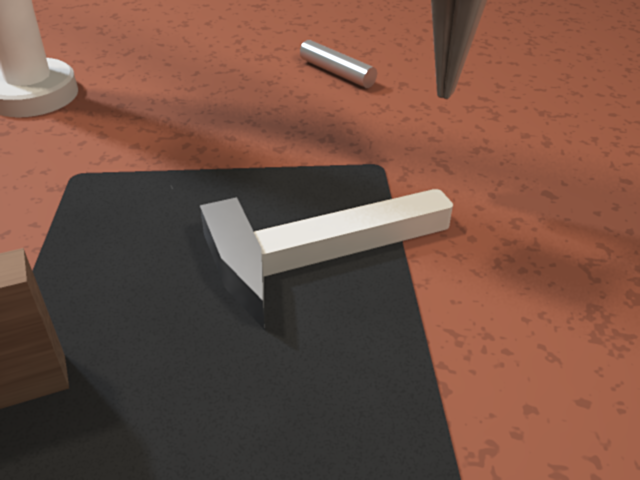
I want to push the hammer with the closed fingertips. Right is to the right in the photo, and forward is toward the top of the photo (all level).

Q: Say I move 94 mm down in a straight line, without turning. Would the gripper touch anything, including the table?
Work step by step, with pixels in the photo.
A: Path of the gripper's tip: (445, 95) to (431, 195)
Height above the table: 86 mm to -8 mm
After 86 mm, a finger hits the table at (429, 184).
Answer: Yes.
